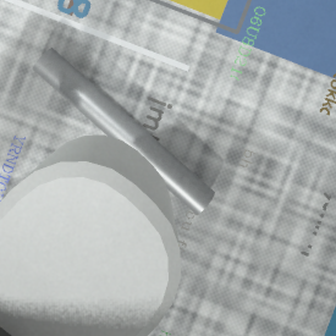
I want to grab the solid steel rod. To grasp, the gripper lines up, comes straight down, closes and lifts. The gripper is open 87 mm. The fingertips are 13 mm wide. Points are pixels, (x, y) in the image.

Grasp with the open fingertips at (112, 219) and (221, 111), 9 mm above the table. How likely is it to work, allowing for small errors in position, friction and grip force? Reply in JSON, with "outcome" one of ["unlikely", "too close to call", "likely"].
{"outcome": "too close to call"}
